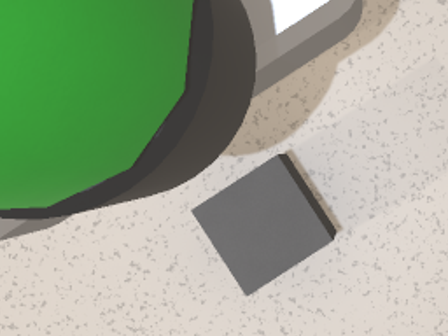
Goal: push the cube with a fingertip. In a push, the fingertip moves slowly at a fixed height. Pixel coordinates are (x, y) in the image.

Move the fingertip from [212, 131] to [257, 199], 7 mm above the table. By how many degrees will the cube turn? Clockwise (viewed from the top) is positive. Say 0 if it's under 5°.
0
